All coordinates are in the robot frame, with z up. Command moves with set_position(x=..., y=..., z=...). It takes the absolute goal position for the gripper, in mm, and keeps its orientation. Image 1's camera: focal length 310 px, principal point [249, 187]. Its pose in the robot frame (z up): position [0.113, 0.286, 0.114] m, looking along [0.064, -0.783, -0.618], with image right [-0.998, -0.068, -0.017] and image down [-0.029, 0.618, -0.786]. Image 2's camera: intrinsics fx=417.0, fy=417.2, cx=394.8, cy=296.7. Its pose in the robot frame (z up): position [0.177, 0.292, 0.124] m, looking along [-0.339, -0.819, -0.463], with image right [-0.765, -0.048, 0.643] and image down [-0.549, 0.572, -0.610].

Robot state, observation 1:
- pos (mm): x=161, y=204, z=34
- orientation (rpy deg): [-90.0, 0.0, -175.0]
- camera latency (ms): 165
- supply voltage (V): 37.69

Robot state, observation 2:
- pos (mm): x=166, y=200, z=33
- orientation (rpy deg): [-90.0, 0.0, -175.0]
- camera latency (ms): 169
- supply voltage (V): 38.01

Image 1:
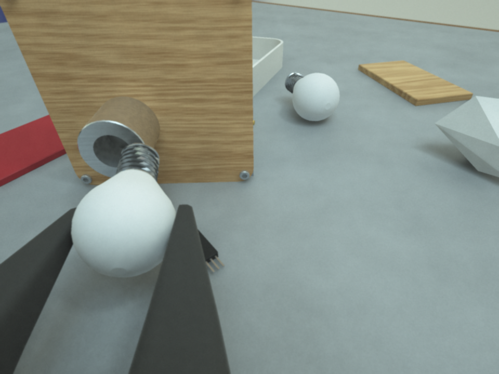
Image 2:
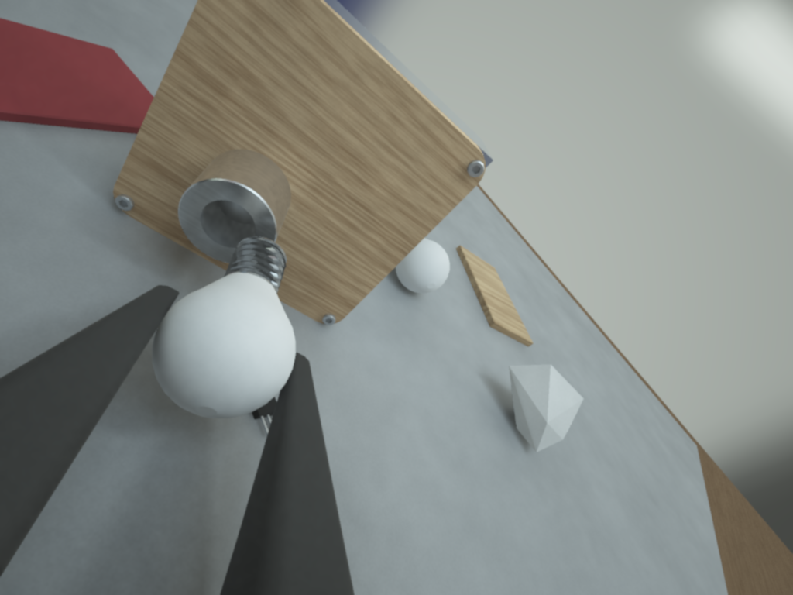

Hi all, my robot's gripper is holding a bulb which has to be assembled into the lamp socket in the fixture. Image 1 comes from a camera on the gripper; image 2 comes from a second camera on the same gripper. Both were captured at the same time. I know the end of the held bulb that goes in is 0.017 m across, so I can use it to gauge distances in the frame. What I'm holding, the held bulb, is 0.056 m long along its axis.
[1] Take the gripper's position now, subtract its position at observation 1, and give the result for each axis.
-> x=5, y=-4, z=-1

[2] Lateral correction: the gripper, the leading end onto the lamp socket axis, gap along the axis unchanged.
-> set_position(x=180, y=201, z=33)
